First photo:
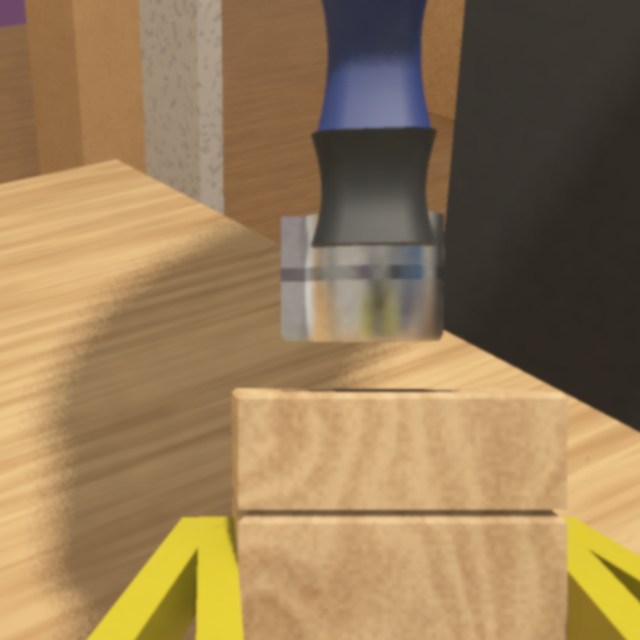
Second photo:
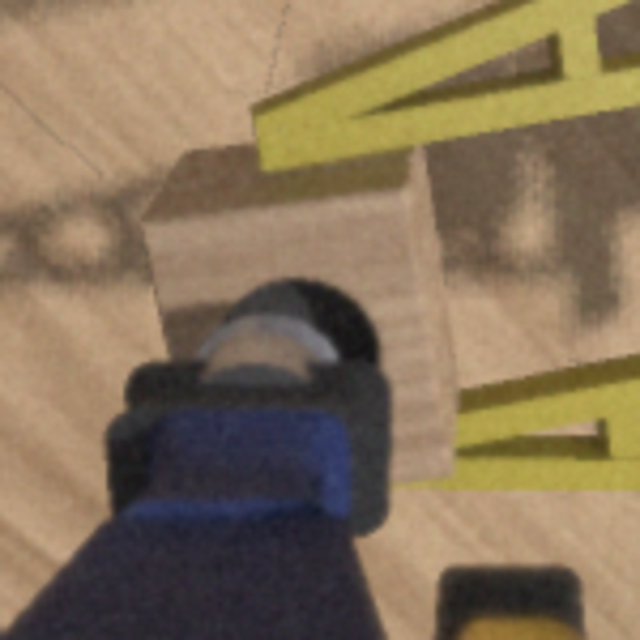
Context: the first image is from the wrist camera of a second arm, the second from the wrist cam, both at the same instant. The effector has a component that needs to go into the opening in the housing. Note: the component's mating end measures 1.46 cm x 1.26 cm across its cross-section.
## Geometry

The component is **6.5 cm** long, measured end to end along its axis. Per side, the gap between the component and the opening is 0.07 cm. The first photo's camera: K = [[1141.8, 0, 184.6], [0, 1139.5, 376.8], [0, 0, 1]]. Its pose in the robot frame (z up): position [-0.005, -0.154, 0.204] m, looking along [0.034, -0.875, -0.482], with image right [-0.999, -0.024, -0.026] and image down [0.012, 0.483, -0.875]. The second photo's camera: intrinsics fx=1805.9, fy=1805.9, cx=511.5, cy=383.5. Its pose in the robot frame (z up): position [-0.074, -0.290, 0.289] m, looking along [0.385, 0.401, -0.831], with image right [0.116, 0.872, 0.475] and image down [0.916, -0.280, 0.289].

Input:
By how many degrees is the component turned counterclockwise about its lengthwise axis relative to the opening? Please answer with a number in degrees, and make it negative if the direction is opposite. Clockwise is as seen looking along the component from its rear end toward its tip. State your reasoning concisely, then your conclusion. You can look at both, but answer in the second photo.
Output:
Across its tip, its midline runs from (195, 383) to (340, 383)
Matched to the opening, that would run from (197, 393) to (339, 373)
So it's rolled about 8° clockwise
So: -8
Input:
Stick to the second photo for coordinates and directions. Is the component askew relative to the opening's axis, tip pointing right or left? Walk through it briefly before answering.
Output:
Tip at (268, 383)
30 mm back along its center line: (232, 551)
If it were straight, that would be at (213, 553)
The difference has a component of 17.7 px right
At about 15.1 px/mm, that's 17.7 / 15.1 = 1.2 mm
Its rear end leans asin(1.2 / 30) = 2° that way, so its tip points left
So: left
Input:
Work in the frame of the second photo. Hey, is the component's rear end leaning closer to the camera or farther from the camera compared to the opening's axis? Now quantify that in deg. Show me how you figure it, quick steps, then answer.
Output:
Tip at (268, 383)
30 mm back along its center line: (232, 551)
If it were straight, that would be at (213, 553)
The difference has a component of 6.7 px closer to the camera
At about 13.24 px/mm, that's 6.7 / 13.24 = 0.5 mm
Its rear end leans asin(0.5 / 30) = 1° that way, so its tip points farther from the camera
So: closer, 1°
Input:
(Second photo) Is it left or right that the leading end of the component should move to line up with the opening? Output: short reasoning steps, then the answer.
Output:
Tip at (268, 383), opening at (299, 355)
Gap along the axis ≈ 4.5 mm
Pushed straight in, it lands at (274, 363)
Its miss has a component of 21.8 px left
Scale that way ≈ 11.94 px/mm
Offset = 21.8 / 11.94 = 1.8 mm
So: right
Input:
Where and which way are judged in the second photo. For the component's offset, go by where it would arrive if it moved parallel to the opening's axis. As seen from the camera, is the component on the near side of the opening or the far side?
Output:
far
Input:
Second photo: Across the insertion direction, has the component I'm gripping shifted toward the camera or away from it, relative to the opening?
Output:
It has shifted away from the camera.
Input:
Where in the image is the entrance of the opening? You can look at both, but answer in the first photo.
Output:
(381, 390)
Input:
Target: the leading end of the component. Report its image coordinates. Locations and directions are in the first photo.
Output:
(373, 340)
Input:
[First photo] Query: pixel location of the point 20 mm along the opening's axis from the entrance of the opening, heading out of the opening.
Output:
(380, 168)
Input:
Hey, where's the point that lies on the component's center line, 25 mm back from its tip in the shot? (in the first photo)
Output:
(374, 65)
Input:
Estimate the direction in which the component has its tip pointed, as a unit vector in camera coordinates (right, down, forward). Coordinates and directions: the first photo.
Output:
[0.01, 1.00, 0.05]
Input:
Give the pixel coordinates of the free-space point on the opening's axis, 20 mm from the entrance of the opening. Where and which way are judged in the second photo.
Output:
(271, 453)
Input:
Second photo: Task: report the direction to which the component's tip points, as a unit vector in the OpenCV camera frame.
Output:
[-0.05, -0.37, 0.93]
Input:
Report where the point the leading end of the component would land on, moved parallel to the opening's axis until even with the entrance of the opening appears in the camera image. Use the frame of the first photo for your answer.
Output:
(373, 390)
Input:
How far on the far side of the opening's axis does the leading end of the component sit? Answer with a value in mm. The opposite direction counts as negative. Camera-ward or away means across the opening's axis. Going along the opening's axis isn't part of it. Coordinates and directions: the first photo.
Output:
+2.1
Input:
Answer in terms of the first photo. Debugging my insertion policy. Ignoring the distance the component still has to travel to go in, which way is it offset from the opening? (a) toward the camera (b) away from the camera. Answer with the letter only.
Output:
b
